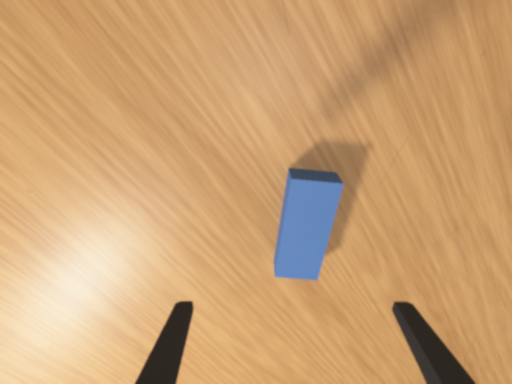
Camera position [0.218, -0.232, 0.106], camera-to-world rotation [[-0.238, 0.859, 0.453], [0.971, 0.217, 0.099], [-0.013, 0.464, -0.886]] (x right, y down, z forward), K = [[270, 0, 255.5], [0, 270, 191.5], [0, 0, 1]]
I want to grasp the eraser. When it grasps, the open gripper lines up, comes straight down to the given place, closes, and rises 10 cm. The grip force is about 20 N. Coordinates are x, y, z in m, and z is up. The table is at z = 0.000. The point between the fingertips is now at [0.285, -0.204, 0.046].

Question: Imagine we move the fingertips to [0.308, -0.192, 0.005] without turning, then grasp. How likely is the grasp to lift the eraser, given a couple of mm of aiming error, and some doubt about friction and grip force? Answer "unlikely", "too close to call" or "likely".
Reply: too close to call

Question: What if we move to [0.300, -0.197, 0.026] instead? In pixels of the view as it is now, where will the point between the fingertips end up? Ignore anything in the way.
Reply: [293, 291]

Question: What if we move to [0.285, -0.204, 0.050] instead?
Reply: [293, 315]

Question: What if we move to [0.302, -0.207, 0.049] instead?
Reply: [270, 342]

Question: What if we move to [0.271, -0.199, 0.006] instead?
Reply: [303, 206]

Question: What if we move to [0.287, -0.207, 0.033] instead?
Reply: [279, 277]

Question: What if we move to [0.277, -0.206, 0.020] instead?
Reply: [287, 234]
